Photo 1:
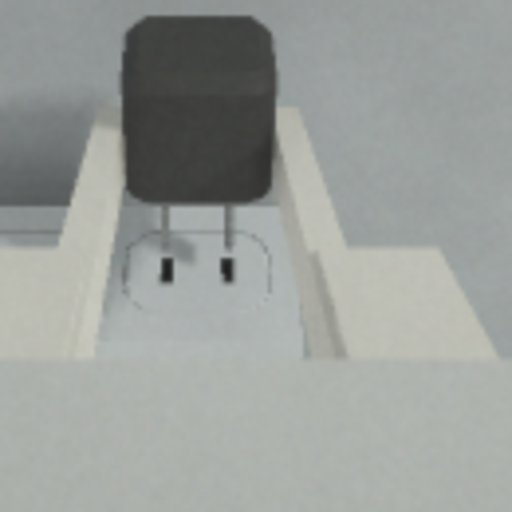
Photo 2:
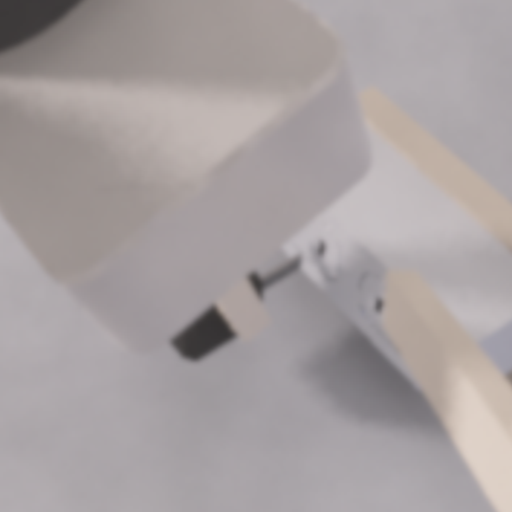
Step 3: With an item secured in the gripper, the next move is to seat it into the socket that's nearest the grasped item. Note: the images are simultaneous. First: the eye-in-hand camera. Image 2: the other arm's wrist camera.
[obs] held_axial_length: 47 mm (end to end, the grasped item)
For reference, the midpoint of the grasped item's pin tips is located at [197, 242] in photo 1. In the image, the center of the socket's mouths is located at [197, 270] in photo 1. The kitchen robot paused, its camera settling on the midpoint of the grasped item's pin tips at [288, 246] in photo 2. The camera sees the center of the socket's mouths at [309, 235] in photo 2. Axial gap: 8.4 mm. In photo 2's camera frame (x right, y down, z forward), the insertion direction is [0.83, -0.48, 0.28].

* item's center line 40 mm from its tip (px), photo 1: [198, 77]
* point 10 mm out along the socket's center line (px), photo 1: [197, 234]
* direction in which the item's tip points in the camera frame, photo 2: [0.83, -0.48, 0.28]
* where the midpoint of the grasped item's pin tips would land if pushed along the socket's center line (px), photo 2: [309, 234]
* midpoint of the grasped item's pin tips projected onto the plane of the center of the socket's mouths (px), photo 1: [197, 272]
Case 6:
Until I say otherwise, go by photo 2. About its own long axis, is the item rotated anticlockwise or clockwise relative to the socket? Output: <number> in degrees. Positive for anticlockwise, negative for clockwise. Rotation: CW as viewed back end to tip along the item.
0
